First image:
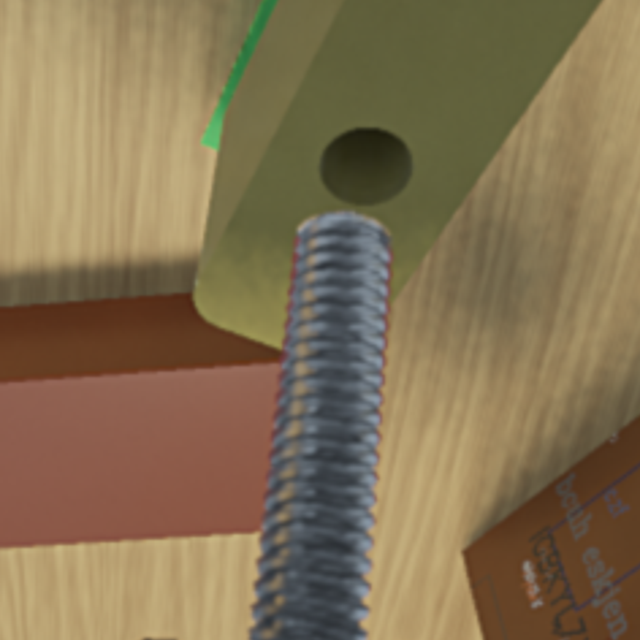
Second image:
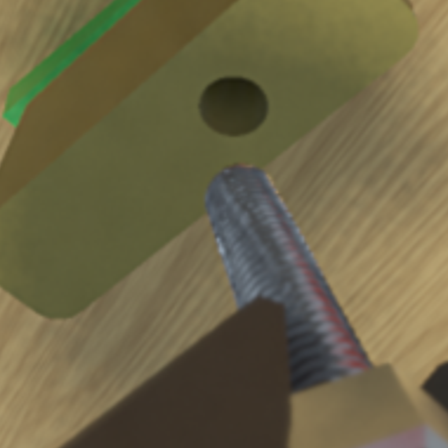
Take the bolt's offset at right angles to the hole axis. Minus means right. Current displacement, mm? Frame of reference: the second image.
-1.4 mm

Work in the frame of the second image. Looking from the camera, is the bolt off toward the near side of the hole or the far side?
Far side

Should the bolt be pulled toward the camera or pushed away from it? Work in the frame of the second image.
pulled

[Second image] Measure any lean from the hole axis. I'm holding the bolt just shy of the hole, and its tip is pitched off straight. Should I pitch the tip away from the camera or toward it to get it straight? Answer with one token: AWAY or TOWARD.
TOWARD

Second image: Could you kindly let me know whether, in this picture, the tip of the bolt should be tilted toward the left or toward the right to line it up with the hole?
The tip should be tilted toward the right.
